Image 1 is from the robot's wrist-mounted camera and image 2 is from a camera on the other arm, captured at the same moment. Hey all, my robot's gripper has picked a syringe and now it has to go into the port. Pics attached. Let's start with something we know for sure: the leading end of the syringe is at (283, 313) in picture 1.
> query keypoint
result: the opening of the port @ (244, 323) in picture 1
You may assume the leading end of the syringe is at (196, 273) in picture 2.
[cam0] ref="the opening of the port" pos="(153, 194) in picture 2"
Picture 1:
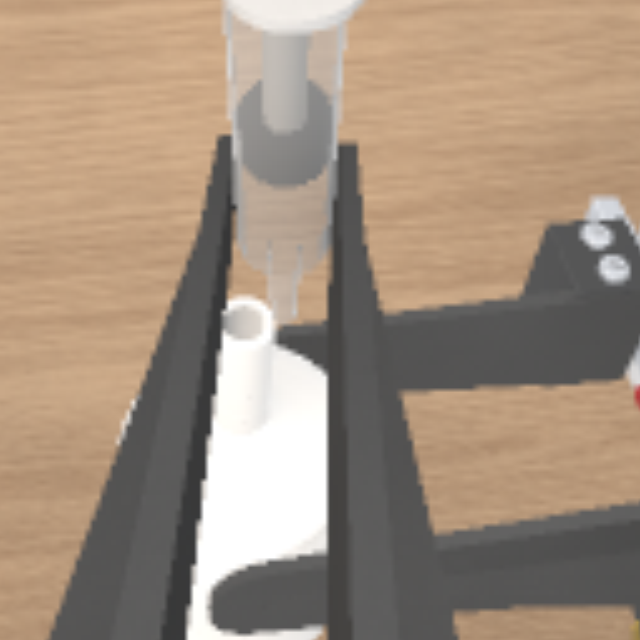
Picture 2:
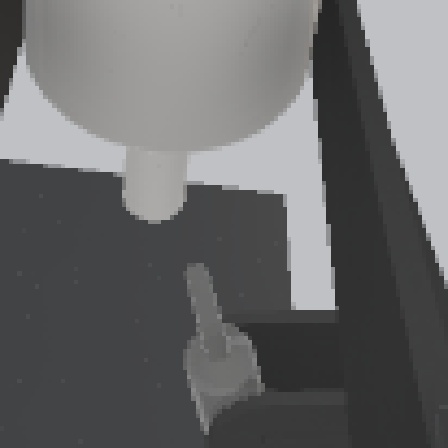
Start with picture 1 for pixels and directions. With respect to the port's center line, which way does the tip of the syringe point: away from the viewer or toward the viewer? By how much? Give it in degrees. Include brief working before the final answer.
If it were straight, the syringe would be seen about 38° from end-on
It's seen about 23° from end-on
Its rear end leans 38 - 23 = 15° toward the viewer, so its tip points away from the viewer
Answer: 15° away
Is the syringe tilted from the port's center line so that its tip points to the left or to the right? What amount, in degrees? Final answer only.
2° right
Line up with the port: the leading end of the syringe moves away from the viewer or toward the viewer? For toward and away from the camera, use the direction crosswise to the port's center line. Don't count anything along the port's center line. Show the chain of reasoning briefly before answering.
Picture 1: tip at (283, 313), port at (244, 323)
Picture 2: tip at (196, 273), port at (153, 194)
Let g be the gap along the axis, d the offset away from picture 1's camera, and s the offset to the right in picture 1
s ≈ 5.3 mm
In picture 1 it looks 1.4 mm out along the axis: 0.6 g + 0.8 d - 0.02 s = 1.4
In picture 2 it looks 7.2 mm across the axis (right is positive): -0.98 d + 0.21 s = 7.2
Solving: g = 10.8 mm, d = -6.2 mm
Answer: away
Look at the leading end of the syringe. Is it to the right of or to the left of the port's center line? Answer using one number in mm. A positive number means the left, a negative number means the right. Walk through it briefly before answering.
Tip at (283, 313), port at (244, 323)
Gap along the axis ≈ 10.7 mm
Pushed straight in, it lands at (280, 362)
Its miss has a component of 38.3 px to the right
Scale that way ≈ 7.18 px/mm
Offset = 38.3 / 7.18 = 5.3 mm
Answer: -5.3
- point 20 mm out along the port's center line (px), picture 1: (247, 227)
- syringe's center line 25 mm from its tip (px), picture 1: (284, 224)
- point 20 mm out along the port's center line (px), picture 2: (145, 286)
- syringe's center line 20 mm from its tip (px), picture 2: (217, 349)
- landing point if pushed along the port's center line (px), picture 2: (202, 222)
